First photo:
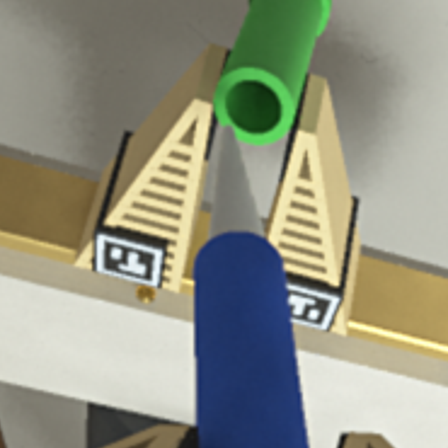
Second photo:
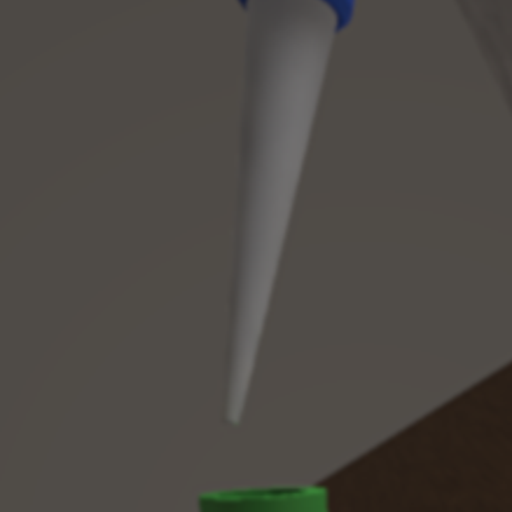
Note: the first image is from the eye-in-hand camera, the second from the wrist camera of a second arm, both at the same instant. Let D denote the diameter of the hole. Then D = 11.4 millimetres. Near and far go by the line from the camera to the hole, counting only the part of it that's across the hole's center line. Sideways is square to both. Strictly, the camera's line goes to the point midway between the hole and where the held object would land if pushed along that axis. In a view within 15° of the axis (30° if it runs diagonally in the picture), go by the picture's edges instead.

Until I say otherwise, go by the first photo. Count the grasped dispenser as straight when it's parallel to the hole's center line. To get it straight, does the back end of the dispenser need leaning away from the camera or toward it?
Away from the camera
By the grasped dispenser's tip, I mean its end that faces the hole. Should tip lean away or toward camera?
toward
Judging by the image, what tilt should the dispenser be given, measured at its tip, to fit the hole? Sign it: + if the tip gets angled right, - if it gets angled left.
10°
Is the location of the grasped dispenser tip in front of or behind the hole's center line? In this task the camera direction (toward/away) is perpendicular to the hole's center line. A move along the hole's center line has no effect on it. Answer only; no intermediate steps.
behind
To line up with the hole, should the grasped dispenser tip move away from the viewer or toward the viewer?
toward
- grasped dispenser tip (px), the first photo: (228, 129)
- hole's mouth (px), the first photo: (253, 107)
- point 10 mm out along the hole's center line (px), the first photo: (245, 132)
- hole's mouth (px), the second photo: (262, 492)
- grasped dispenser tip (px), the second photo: (230, 422)
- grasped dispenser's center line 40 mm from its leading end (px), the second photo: (280, 89)
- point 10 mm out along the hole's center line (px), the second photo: (257, 411)
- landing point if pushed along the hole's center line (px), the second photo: (234, 494)
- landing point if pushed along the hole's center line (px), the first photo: (236, 107)
